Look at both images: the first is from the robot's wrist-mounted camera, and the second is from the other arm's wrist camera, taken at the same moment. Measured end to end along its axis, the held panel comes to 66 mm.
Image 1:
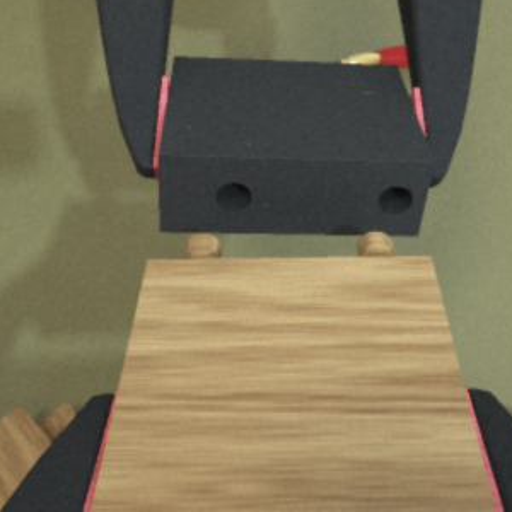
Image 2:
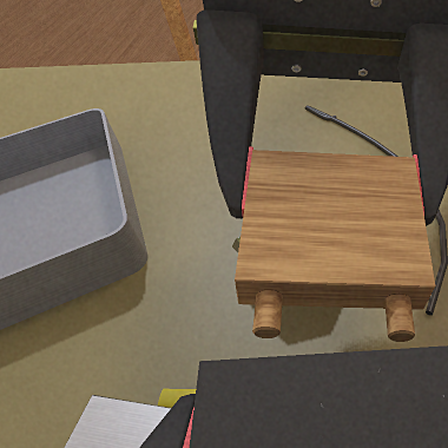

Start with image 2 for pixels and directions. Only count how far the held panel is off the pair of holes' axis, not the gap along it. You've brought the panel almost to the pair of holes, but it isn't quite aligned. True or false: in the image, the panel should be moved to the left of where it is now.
True

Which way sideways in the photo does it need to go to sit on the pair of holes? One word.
left

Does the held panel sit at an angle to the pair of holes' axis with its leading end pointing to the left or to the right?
Left

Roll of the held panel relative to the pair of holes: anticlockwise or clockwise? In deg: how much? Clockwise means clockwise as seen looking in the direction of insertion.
Anticlockwise, 5°

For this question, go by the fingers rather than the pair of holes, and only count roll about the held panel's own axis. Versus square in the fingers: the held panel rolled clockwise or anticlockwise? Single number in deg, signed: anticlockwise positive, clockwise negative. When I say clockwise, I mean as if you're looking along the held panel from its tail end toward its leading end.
0

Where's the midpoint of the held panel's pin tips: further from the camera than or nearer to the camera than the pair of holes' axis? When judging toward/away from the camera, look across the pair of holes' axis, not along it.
Further

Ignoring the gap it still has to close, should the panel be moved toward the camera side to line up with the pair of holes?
Yes

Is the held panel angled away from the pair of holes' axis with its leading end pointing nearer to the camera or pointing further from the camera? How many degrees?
0°

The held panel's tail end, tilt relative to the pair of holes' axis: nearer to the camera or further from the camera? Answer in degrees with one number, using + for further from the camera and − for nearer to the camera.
0
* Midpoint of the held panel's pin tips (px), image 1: (289, 244)
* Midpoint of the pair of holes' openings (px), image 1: (315, 198)
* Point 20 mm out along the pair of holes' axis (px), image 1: (323, 256)
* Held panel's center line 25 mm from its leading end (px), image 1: (290, 328)
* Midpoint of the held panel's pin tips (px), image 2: (334, 335)
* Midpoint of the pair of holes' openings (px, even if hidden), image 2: (312, 370)
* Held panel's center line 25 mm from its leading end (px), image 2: (333, 261)
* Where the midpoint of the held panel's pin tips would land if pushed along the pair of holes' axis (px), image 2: (336, 374)
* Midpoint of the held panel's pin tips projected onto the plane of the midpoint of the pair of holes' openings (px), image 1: (286, 213)
